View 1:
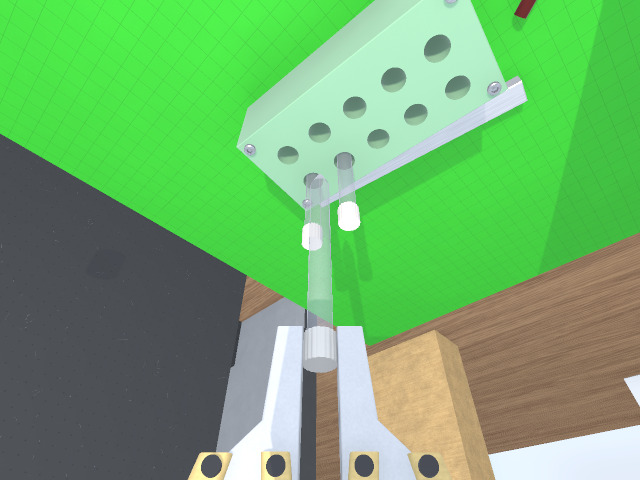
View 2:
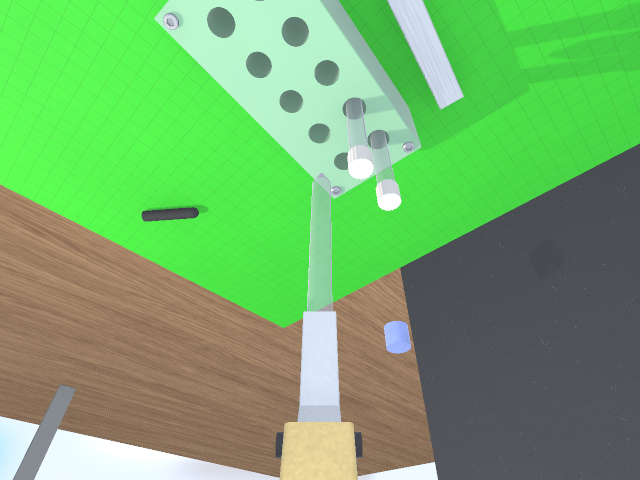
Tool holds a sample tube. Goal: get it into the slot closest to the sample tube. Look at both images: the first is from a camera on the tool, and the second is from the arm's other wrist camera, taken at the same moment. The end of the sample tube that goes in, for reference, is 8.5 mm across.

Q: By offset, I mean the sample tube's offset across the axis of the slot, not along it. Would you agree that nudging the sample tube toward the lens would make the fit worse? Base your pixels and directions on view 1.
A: No
